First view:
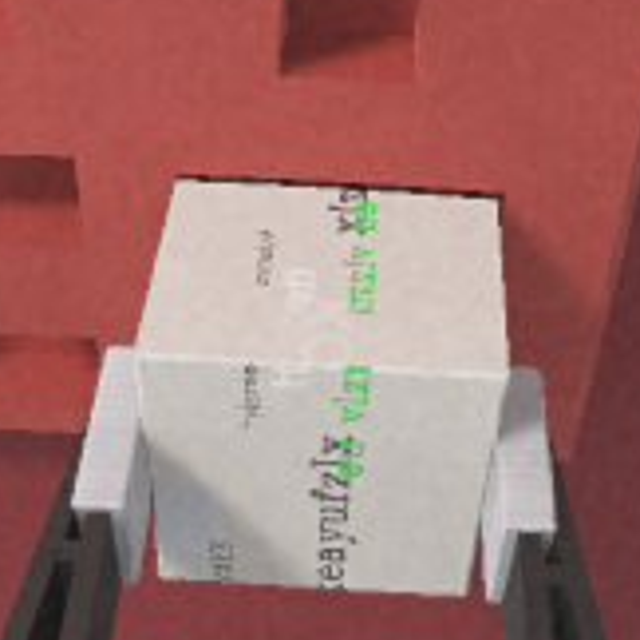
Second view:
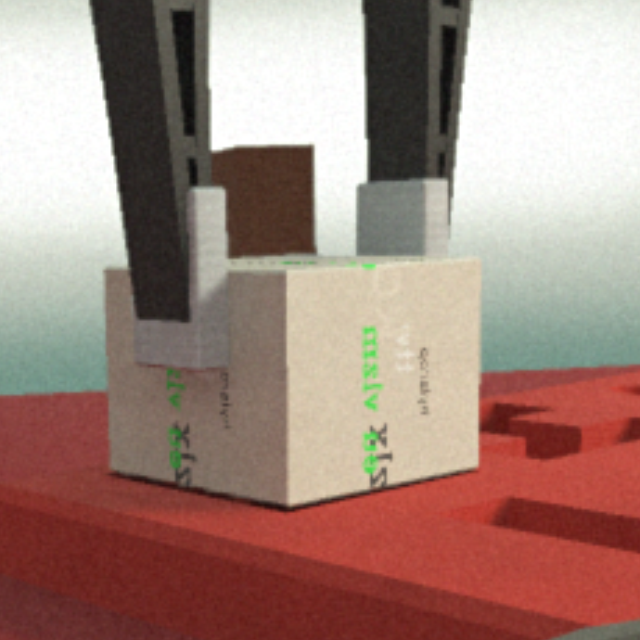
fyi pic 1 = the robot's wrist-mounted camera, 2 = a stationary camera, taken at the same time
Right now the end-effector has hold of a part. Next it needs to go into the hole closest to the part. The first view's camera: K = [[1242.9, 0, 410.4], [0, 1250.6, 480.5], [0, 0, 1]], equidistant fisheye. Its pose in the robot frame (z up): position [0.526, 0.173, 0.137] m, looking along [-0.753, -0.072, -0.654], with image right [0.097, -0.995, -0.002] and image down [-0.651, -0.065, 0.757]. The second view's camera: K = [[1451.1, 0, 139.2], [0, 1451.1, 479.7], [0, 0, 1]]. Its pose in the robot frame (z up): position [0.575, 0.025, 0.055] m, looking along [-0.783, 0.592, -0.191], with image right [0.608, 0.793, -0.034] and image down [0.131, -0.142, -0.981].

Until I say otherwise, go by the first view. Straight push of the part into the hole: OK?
Yes. It's lined up and straight, so push it straight in.
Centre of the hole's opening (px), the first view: [334, 306]
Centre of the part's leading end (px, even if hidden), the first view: [330, 307]
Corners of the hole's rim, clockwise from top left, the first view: [176, 174], [505, 193], [468, 420], [189, 405]
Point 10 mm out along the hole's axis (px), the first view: [330, 359]
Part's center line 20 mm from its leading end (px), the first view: [321, 417]
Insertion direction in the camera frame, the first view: [0.00, -0.76, 0.65]
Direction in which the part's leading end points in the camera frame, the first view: [0.01, -0.76, 0.65]
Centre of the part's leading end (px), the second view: [291, 470]
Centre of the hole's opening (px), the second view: [289, 472]
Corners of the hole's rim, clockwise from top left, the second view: [102, 474], [291, 441], [481, 470], [285, 513]
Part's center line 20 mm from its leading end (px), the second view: [290, 337]
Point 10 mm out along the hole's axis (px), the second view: [288, 406]
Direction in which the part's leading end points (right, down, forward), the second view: [0.03, 0.98, 0.19]
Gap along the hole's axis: 0 mm
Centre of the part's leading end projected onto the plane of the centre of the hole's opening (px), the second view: [291, 472]
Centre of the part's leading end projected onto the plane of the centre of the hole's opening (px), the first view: [330, 306]

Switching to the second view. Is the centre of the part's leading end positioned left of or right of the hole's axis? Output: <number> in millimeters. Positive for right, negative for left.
0
